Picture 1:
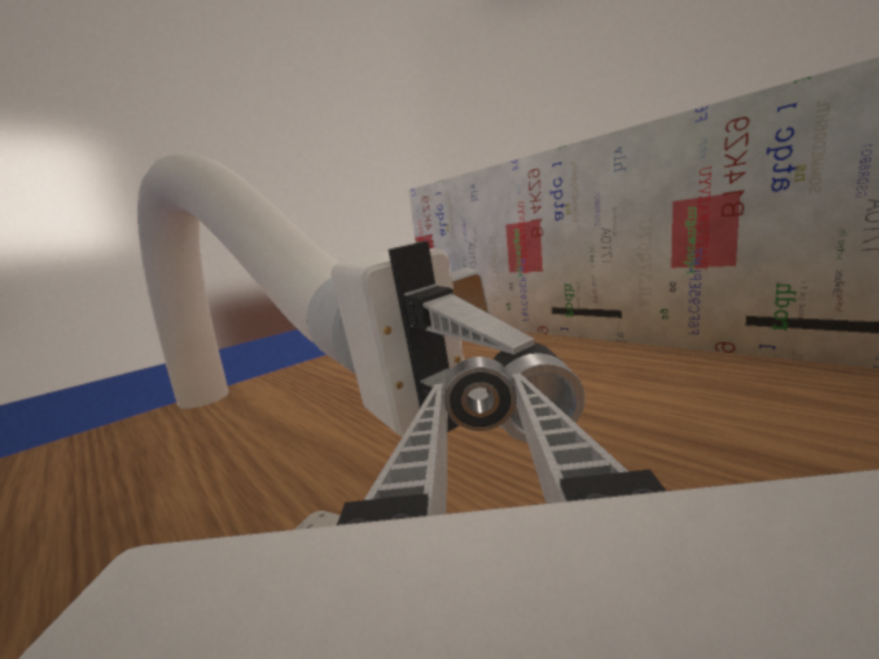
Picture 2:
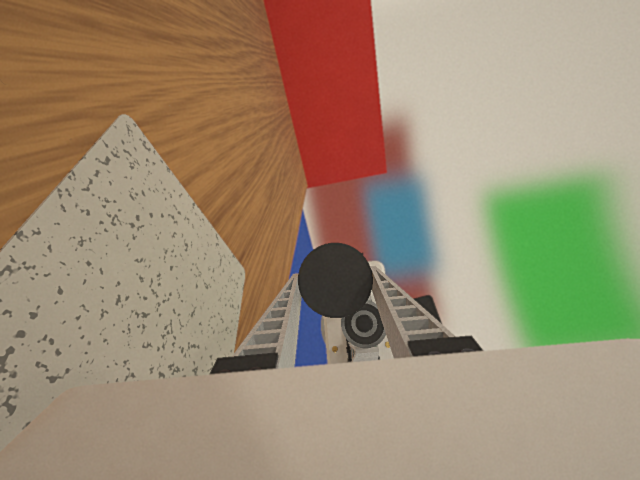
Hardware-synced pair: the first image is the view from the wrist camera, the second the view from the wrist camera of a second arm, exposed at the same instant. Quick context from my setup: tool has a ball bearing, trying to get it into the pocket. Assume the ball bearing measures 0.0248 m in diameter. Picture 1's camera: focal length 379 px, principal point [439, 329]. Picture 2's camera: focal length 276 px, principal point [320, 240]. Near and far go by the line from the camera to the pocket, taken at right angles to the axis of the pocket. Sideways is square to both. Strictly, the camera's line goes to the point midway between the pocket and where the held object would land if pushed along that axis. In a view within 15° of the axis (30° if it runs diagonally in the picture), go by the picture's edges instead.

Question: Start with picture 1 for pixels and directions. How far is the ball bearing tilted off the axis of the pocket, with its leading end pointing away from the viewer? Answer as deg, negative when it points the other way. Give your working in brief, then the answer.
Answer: Leading end at [478, 388]
10 mm back along its center line: [480, 401]
If it were straight, that would be at [484, 401]
The difference has a component of 1.7 px toward the viewer
At about 2.59 px/mm, that's 1.7 / 2.59 = 0.7 mm
Its back end leans asin(0.7 / 10) = 4° that way, so its leading end points away from the viewer
Answer: 4
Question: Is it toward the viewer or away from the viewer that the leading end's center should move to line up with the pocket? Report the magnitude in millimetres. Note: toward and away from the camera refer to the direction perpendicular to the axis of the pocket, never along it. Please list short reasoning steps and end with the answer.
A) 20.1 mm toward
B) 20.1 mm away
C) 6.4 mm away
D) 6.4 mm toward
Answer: Leading end at [478, 388], pocket at [541, 405]
Gap along the axis ≈ 1.6 mm
Pushed straight in, it lands at [477, 386]
Its miss has a component of 46.8 px toward the viewer
Scale that way ≈ 2.33 px/mm
Offset = 46.8 / 2.33 = 20.1 mm
Answer: B
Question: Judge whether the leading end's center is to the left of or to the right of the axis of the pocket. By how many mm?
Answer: 17.5 mm left
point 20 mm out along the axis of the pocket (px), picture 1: [562, 435]
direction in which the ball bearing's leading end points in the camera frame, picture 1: [0.03, -0.30, 0.95]
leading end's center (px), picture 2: [364, 323]
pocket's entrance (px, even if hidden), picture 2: [335, 281]
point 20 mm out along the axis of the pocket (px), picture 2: [335, 282]
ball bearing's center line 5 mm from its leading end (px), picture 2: [363, 323]
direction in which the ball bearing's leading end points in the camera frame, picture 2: [-0.10, -0.30, -0.95]
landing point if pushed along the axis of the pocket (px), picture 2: [364, 323]
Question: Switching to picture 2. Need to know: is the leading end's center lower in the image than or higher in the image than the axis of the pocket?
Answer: lower
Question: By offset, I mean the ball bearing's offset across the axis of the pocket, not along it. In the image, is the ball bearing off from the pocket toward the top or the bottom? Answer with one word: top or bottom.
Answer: bottom
